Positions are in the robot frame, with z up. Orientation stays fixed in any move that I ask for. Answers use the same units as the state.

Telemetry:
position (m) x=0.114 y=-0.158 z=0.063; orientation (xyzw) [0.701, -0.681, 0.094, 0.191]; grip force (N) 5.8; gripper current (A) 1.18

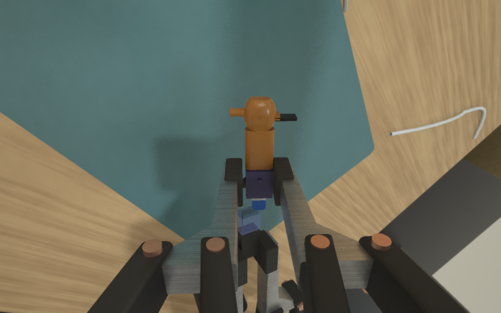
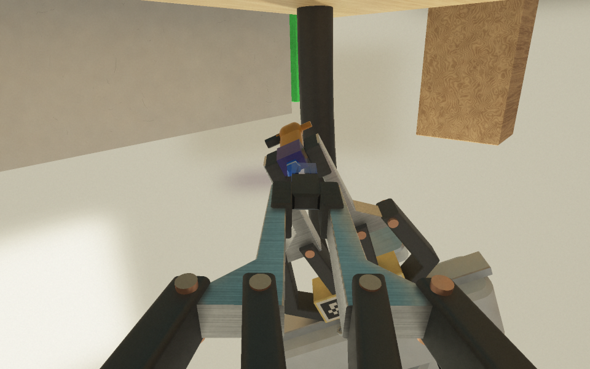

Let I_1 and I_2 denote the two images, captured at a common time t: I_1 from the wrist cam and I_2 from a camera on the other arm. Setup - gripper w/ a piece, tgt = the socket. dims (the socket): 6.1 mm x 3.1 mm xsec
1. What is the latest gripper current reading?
1.18 A
